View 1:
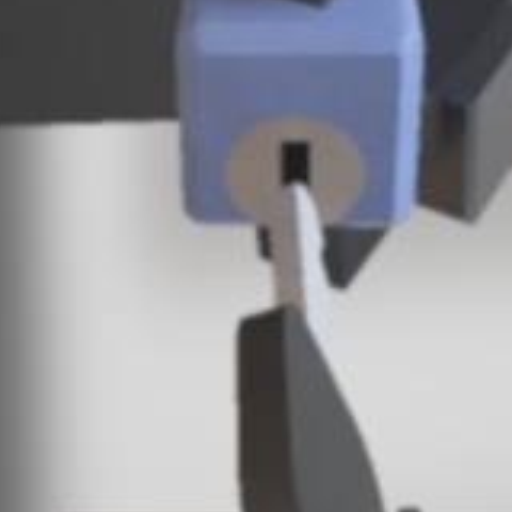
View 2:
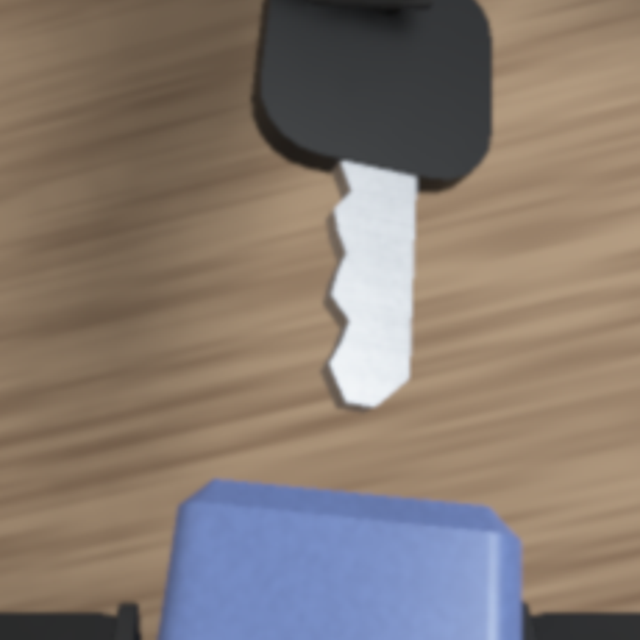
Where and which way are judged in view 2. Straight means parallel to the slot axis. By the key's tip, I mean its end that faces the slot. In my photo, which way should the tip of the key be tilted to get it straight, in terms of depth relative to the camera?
Toward the camera
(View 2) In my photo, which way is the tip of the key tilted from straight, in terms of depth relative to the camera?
Away from the camera
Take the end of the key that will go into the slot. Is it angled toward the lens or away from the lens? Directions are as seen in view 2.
Away from the lens
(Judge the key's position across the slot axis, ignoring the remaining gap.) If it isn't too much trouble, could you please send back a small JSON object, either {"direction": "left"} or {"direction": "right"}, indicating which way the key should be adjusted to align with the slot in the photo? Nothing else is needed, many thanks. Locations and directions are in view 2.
{"direction": "left"}
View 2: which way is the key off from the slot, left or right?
right
